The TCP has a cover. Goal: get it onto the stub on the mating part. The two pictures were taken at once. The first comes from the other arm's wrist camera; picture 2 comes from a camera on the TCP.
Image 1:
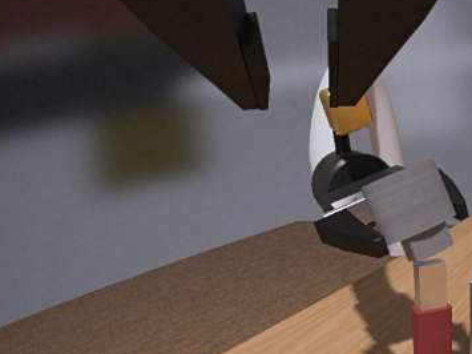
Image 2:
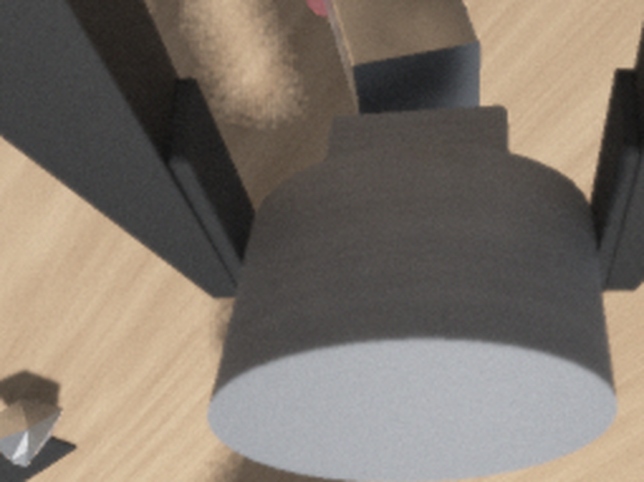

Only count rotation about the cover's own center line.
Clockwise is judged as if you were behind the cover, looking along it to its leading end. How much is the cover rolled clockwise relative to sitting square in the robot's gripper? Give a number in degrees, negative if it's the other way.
-2
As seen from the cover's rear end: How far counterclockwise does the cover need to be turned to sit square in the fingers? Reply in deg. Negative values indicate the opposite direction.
-2
